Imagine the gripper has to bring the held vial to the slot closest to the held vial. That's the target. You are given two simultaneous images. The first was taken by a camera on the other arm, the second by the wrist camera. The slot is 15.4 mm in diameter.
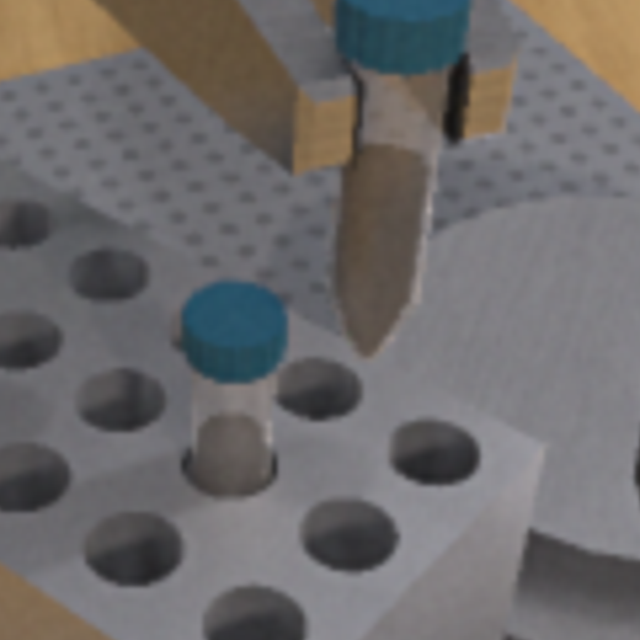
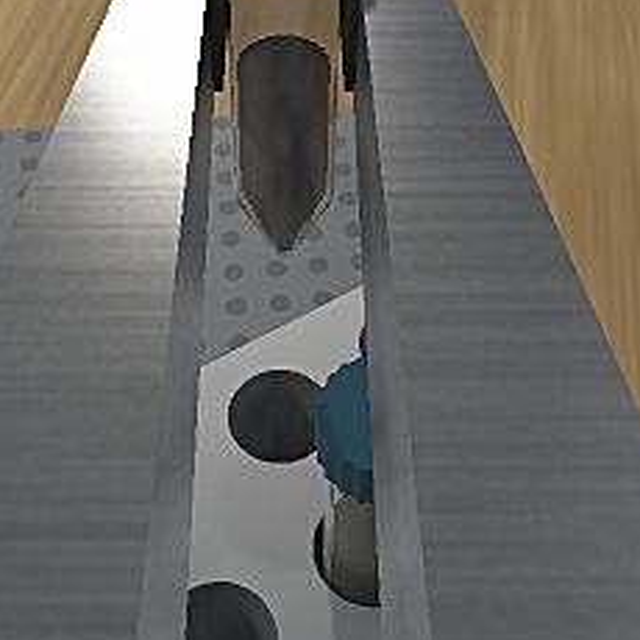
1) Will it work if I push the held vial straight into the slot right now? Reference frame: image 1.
Yes. It's lined up and straight, so guide it straight in.

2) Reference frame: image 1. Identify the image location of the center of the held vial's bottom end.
[365, 356]

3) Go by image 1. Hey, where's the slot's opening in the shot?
[348, 534]

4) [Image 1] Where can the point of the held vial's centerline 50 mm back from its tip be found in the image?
[399, 33]

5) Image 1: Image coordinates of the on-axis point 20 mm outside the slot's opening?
[358, 441]

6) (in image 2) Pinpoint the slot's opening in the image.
[280, 415]

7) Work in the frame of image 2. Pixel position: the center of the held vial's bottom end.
[283, 247]

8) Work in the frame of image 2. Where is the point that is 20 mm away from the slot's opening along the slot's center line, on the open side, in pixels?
[279, 330]

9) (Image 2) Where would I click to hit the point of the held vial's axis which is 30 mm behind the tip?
[283, 72]

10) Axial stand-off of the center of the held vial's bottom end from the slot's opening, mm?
36.7 mm

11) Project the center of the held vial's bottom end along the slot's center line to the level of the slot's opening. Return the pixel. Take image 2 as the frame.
[283, 413]

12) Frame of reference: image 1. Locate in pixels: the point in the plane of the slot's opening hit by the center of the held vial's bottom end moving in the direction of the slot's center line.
[345, 536]
